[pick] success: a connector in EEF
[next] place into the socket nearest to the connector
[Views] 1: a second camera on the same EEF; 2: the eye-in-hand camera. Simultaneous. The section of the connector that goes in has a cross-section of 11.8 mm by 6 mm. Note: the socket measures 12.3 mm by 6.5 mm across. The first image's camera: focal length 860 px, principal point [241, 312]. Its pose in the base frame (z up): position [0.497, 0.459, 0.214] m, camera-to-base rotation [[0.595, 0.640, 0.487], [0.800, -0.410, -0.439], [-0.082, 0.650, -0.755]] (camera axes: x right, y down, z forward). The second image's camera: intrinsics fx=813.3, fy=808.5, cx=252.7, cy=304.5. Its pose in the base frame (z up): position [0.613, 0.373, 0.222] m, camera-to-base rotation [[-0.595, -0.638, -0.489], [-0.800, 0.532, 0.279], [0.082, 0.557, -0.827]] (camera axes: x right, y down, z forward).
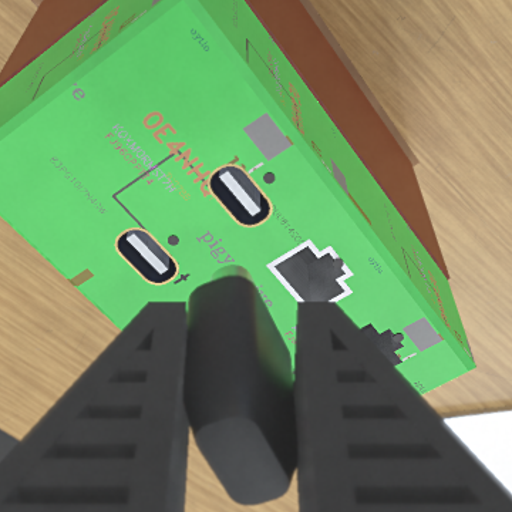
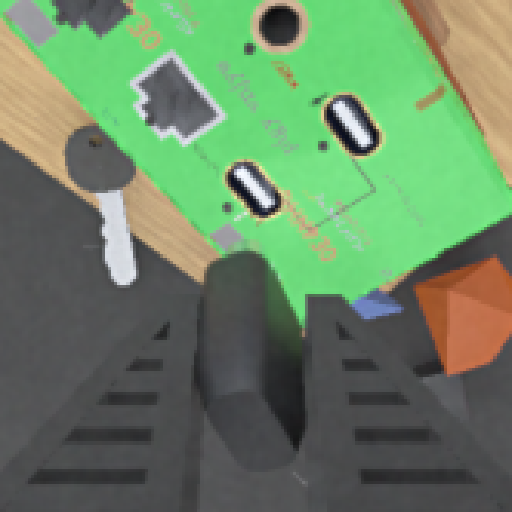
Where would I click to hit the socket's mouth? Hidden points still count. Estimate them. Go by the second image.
[254, 190]
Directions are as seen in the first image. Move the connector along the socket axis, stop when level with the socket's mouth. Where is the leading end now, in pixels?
[240, 203]
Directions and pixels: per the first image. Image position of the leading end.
[240, 297]
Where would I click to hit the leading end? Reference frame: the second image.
[254, 269]
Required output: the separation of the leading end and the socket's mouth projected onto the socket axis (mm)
26.9 mm
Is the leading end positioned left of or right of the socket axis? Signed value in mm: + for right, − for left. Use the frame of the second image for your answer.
0.0
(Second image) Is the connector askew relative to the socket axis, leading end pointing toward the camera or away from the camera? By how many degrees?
Toward, 1.4 degrees
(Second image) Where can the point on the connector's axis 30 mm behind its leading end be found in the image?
[252, 413]
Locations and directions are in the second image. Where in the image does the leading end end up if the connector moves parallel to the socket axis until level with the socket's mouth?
[254, 183]
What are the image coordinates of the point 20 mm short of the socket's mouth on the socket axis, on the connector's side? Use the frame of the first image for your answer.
[239, 262]
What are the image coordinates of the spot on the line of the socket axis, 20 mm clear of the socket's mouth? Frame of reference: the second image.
[254, 251]
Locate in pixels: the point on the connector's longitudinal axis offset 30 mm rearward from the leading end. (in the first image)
[242, 442]
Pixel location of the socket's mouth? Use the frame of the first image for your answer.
[240, 196]
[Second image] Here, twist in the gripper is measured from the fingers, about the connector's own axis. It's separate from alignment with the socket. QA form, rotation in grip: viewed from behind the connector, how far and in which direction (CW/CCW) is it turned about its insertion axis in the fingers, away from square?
23.4° CCW
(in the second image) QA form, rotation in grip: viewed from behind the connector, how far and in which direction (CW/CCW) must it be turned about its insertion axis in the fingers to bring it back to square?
23.4° CW
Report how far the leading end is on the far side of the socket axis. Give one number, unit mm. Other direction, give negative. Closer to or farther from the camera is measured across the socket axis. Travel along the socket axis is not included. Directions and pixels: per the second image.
-1.4
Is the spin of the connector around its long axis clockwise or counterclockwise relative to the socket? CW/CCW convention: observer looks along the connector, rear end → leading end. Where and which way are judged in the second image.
Clockwise
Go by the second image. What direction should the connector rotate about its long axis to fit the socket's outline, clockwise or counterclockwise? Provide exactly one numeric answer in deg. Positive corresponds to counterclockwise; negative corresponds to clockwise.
13.1
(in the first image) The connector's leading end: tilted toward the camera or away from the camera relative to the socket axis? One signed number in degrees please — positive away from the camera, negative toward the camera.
1.4
